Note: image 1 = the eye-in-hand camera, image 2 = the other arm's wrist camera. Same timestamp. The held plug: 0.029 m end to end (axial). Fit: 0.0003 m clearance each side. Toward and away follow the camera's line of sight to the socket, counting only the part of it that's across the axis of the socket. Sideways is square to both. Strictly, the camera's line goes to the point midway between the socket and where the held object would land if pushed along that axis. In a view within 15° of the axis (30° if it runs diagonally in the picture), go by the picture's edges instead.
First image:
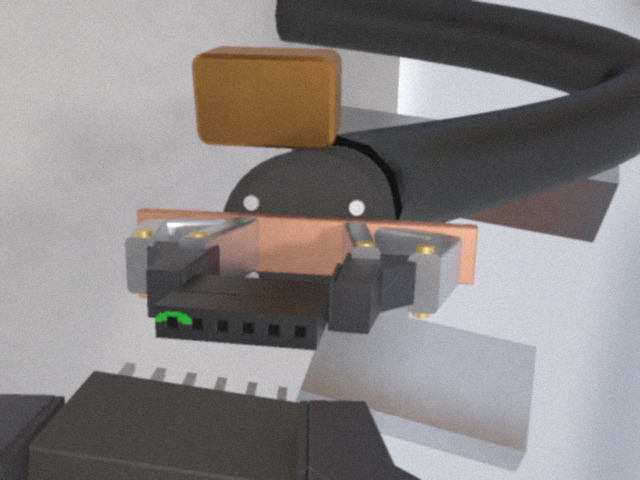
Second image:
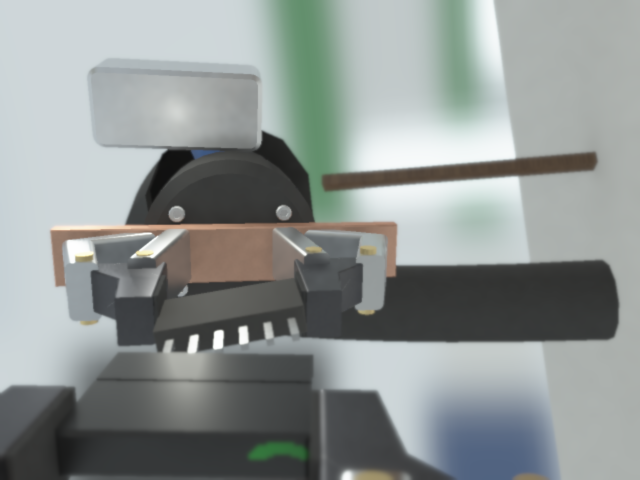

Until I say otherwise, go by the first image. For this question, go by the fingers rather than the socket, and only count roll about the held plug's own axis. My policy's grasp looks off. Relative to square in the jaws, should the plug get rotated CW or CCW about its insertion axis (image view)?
CCW

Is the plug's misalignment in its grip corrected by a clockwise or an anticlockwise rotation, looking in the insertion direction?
Anticlockwise

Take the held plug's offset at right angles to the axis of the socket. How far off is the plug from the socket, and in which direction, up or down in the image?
3.1 mm down

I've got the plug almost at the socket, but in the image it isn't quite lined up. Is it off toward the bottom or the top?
bottom

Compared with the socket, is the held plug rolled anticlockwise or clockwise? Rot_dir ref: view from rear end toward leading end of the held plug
clockwise

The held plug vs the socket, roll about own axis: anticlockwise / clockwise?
clockwise
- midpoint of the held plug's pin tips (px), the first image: (206, 379)
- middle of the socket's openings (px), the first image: (234, 327)
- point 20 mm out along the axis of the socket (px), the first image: (198, 371)
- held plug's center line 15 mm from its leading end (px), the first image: (187, 426)
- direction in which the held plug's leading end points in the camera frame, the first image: [-0.01, -0.21, 0.98]
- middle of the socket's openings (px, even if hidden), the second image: (216, 372)
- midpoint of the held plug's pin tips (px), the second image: (231, 349)
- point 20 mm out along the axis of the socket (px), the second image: (234, 327)
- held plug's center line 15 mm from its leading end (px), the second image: (231, 321)
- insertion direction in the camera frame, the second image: [0.00, 0.23, -0.97]
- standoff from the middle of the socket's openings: 16.2 mm
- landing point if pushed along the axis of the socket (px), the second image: (216, 389)
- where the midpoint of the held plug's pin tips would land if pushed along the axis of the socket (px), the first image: (234, 342)
